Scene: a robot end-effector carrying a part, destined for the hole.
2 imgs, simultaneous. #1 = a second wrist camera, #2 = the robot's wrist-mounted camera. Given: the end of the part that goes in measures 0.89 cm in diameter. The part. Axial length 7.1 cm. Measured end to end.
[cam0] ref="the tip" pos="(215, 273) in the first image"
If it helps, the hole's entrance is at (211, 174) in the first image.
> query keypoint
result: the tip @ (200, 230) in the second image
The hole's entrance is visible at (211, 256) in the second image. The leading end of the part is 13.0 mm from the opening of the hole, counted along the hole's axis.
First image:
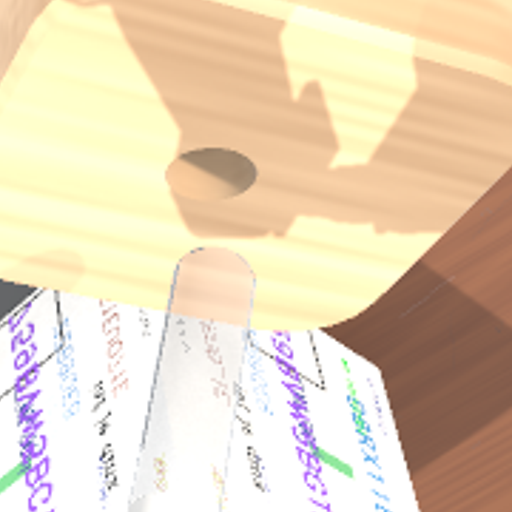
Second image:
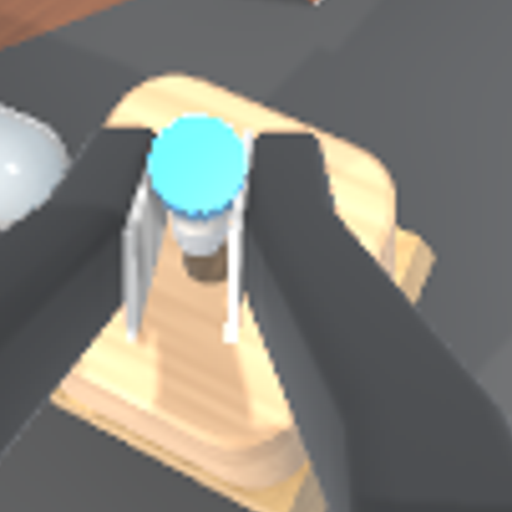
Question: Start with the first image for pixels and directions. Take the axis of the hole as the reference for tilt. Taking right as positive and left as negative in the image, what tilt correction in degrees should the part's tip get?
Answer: -8°
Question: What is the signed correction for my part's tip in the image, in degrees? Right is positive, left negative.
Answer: -8°
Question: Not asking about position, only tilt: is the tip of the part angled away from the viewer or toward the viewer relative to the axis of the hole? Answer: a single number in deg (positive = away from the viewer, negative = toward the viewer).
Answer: 16
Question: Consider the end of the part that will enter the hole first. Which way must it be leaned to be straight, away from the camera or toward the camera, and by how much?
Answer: Toward the camera, 16°
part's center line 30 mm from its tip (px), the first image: (179, 484)
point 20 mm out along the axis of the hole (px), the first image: (217, 332)
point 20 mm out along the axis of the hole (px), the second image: (195, 212)
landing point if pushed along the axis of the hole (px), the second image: (210, 258)
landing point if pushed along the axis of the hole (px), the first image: (211, 172)
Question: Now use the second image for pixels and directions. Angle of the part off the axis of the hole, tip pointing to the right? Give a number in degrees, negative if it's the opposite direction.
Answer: -2
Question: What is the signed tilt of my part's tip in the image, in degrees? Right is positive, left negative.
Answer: -2°
